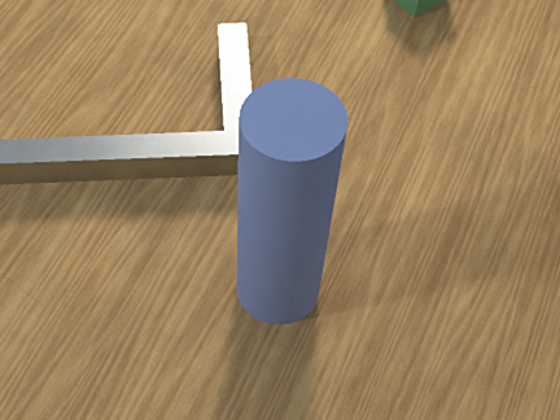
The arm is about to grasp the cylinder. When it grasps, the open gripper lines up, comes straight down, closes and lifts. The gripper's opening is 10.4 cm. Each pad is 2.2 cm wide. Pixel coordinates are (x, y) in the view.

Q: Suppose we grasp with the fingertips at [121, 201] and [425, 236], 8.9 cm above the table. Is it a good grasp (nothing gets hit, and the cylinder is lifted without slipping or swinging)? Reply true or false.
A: false
